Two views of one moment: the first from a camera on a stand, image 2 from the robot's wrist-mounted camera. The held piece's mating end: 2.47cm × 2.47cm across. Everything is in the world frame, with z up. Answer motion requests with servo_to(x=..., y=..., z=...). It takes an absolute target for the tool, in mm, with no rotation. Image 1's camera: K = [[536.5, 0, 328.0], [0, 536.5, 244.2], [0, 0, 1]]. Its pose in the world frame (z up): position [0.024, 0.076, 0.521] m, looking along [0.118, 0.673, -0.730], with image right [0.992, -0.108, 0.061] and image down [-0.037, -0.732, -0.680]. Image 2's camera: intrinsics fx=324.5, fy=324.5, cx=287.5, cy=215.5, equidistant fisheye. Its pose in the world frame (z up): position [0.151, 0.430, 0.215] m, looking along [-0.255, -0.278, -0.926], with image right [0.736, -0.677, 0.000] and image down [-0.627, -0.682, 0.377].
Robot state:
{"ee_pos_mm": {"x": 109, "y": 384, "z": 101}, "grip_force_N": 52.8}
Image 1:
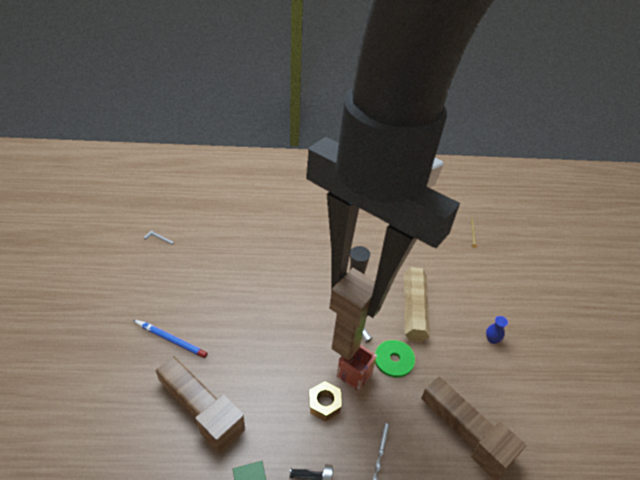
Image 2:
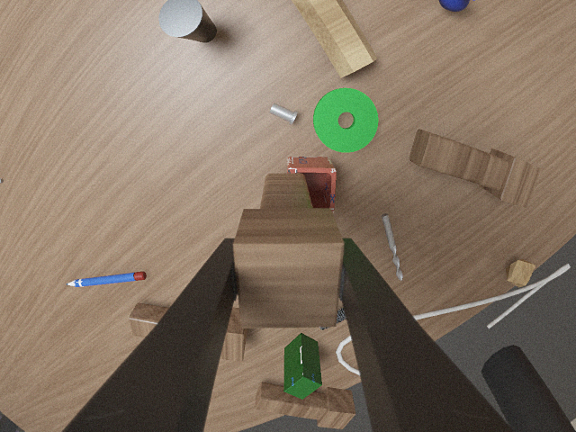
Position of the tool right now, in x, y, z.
{"x": 109, "y": 384, "z": 101}
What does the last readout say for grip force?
52.8 N
